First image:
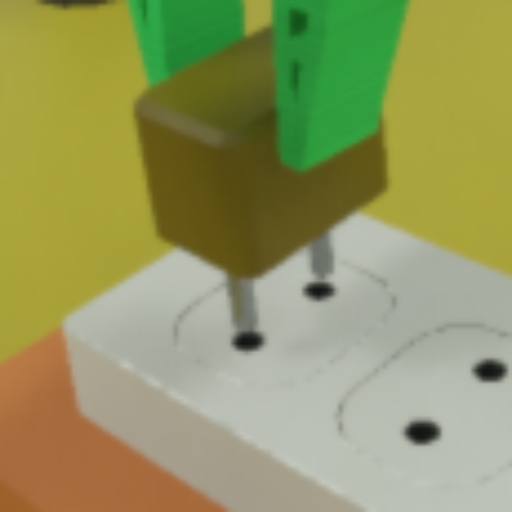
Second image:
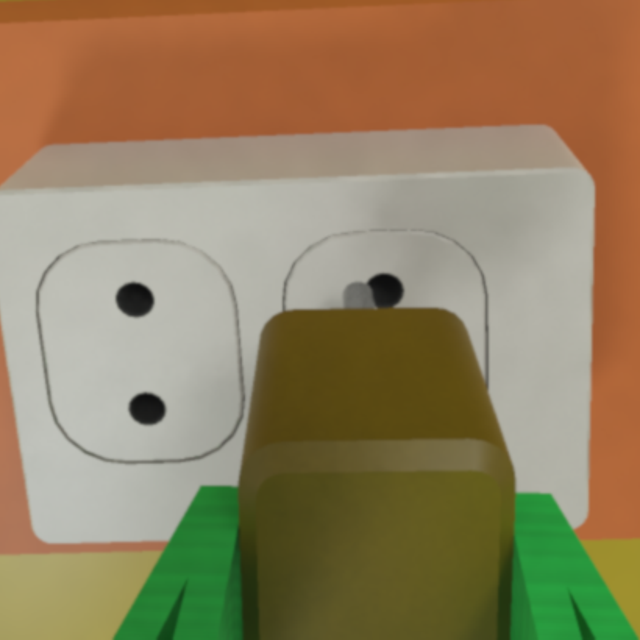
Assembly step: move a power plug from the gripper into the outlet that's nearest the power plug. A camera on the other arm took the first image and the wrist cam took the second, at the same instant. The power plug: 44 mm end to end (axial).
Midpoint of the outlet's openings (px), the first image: (284,315)
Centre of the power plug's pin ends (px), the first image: (285,298)
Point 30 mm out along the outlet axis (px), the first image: (274,170)
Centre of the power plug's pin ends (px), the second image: (357,356)
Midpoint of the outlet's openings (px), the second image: (386,347)
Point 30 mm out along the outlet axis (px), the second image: (398,497)
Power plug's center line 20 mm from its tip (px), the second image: (364,450)
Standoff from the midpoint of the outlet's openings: 8 mm
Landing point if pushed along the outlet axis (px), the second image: (357,324)
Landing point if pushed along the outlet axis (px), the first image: (287,335)
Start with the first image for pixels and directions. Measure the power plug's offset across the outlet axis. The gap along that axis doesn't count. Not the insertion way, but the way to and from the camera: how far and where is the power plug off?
6 mm too close to the camera
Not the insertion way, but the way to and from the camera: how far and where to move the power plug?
6 mm farther from the camera
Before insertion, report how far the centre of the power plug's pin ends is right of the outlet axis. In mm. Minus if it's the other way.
0
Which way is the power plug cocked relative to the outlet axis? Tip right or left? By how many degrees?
3° right
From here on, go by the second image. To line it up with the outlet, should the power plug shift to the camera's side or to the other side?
the other side
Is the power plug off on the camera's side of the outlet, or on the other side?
the camera's side
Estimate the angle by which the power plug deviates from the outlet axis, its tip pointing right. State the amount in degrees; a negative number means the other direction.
-2
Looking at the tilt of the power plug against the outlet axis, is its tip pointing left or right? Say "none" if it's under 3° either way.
none
